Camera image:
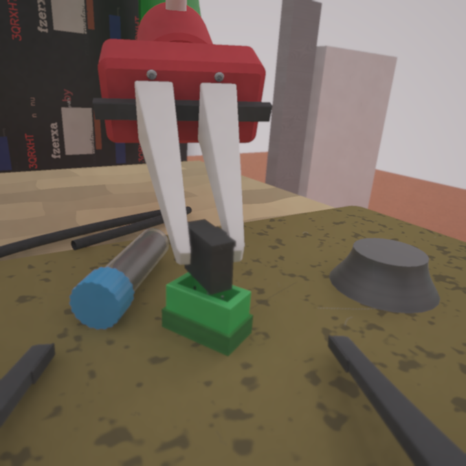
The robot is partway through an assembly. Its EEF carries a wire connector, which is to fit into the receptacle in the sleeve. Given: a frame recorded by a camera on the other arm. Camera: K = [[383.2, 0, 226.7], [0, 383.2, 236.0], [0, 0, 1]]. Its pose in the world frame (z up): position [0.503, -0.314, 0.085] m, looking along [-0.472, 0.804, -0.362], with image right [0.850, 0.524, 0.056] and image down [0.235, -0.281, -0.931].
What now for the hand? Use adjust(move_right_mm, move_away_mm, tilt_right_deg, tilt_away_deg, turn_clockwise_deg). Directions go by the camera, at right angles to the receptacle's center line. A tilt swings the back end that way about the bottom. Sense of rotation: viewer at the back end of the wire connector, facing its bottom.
adjust(0.6, -2.8, 1, 2, -28)
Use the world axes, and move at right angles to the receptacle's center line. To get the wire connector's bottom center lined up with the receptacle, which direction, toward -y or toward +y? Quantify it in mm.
-y, 2.0 mm
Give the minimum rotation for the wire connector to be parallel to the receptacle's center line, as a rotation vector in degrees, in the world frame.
[-2, 0, 0]
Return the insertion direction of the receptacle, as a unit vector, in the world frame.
[0.00, 0.00, -1.00]
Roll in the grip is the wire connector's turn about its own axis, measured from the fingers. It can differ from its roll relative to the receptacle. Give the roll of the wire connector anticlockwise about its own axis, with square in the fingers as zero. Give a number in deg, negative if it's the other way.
20
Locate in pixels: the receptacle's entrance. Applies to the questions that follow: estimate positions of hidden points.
(208, 287)
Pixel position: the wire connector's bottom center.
(207, 278)
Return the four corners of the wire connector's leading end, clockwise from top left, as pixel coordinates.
(184, 269), (204, 264), (232, 289), (210, 295)
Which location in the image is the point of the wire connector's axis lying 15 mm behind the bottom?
(207, 241)
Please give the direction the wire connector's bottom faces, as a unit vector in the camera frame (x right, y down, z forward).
[-0.03, 0.92, 0.40]
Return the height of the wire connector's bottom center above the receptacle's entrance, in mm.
2.0 mm
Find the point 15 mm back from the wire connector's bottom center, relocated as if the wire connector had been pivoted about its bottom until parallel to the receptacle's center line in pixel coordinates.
(208, 240)
